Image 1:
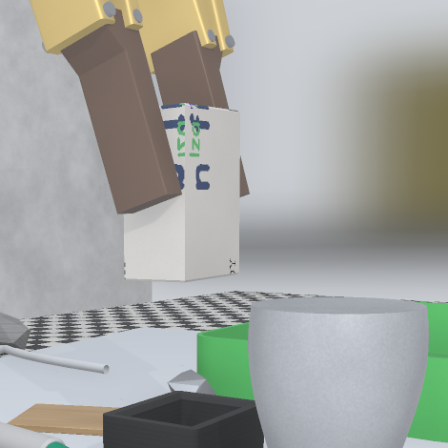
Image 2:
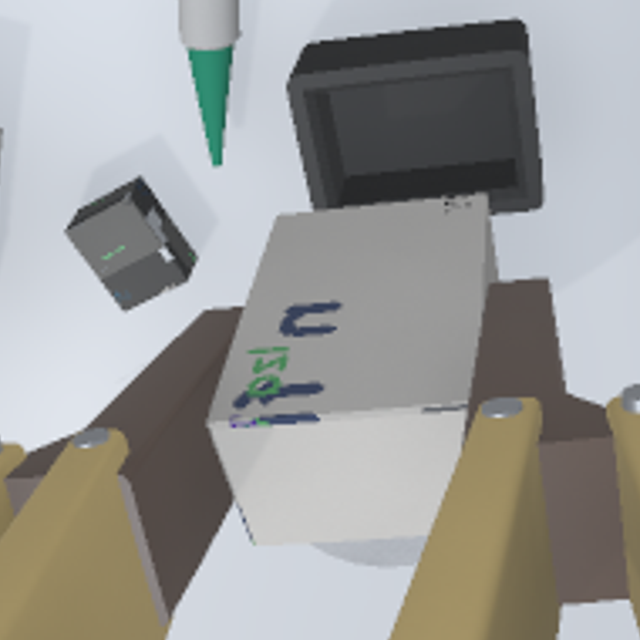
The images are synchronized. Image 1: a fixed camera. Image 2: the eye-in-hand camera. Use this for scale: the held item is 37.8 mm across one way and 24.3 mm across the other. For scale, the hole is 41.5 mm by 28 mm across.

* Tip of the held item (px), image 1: (182, 277)
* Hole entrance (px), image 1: (185, 408)
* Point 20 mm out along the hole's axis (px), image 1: (185, 354)
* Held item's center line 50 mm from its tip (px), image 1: (182, 134)
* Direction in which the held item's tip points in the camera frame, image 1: [0.03, 0.99, 0.15]
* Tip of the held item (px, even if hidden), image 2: (392, 260)
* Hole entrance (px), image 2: (417, 144)
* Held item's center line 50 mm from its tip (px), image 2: (363, 444)
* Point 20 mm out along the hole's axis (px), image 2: (410, 188)
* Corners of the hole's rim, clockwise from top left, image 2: (313, 97), (504, 75), (518, 190), (336, 210)
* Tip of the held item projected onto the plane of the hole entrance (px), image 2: (411, 143)
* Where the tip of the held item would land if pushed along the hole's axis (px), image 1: (182, 408)
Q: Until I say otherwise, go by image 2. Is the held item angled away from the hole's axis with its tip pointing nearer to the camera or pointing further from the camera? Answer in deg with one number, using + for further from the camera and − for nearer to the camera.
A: 0
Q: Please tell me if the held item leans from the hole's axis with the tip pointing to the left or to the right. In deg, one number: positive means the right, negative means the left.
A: 0
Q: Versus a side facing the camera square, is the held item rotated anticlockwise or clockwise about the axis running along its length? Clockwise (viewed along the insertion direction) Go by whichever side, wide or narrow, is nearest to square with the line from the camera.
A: Anticlockwise
